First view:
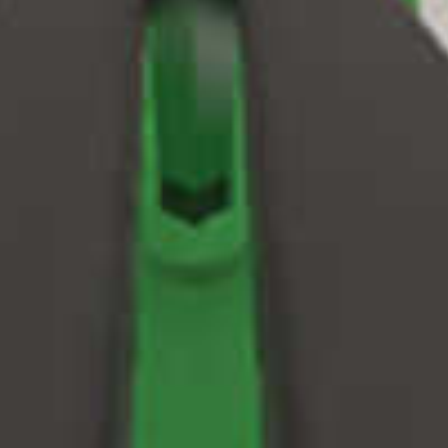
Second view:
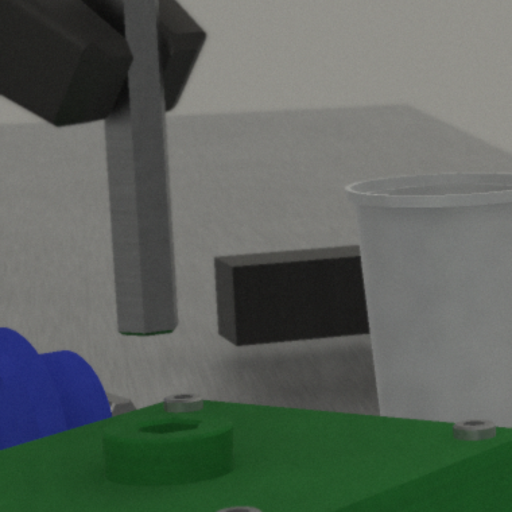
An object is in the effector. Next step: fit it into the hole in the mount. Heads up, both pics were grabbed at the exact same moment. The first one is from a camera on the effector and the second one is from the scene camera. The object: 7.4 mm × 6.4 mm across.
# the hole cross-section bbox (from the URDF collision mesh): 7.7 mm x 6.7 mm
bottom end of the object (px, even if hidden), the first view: (193, 153)
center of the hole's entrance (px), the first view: (194, 186)
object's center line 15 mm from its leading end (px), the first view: (192, 71)
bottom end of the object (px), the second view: (148, 331)
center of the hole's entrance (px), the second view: (166, 425)
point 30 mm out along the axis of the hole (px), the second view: (150, 164)
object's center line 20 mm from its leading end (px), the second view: (137, 156)
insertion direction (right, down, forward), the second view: [0.03, 0.98, 0.18]
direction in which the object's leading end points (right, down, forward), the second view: [0.03, 0.98, 0.18]
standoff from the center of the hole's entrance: 11 mm
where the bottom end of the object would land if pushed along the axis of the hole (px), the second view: (154, 424)
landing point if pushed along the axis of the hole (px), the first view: (194, 204)

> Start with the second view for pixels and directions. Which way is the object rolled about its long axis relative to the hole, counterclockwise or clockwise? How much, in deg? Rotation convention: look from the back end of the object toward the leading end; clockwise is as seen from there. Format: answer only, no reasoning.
2.9° counterclockwise

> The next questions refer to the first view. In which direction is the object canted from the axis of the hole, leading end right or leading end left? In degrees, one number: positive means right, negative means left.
0.0
